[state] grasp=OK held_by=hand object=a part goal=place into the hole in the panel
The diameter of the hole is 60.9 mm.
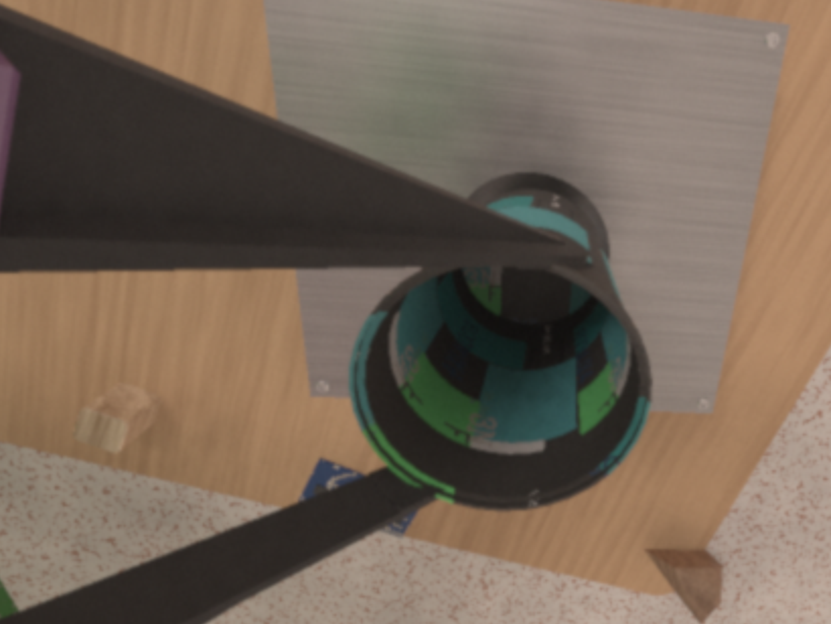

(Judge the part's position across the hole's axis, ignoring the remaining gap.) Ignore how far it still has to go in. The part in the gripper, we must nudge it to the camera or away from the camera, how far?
To the camera, 2.2 mm.
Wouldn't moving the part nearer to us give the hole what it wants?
Yes
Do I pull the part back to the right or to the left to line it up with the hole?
left
